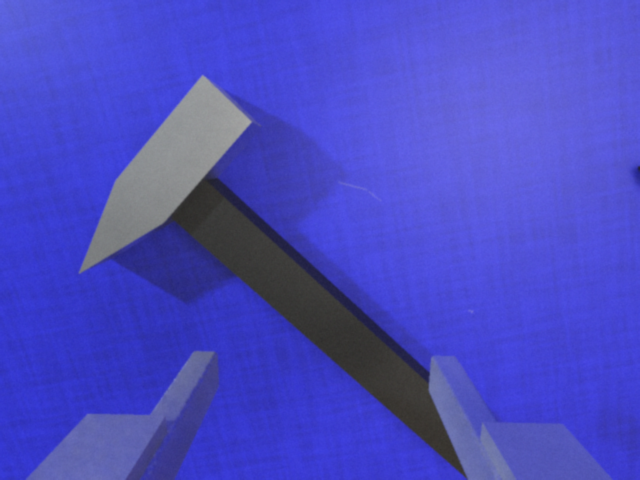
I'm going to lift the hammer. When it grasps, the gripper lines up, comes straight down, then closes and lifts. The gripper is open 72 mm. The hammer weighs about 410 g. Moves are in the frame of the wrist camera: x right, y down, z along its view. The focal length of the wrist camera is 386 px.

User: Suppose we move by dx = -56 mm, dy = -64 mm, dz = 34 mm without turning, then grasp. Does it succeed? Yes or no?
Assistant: Yes
